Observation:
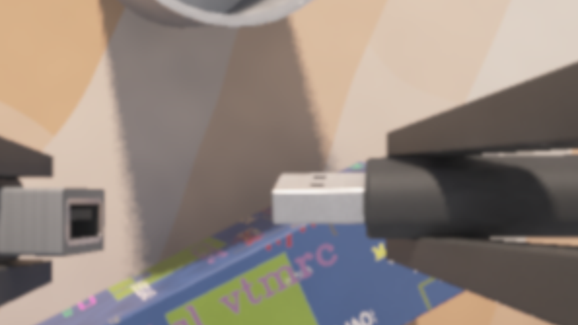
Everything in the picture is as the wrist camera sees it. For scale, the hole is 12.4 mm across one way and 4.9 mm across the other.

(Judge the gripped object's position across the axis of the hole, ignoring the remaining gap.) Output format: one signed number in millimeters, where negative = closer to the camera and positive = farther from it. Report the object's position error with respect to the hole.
1.4
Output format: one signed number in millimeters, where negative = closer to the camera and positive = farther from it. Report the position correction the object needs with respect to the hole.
-1.4
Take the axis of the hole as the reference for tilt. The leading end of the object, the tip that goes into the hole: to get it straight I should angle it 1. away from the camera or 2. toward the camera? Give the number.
1
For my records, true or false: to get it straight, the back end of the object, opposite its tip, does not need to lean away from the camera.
True
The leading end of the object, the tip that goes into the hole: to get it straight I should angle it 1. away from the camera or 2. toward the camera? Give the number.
1
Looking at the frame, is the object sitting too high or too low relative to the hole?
Too high
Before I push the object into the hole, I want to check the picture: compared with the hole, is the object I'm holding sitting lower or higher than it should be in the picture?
higher
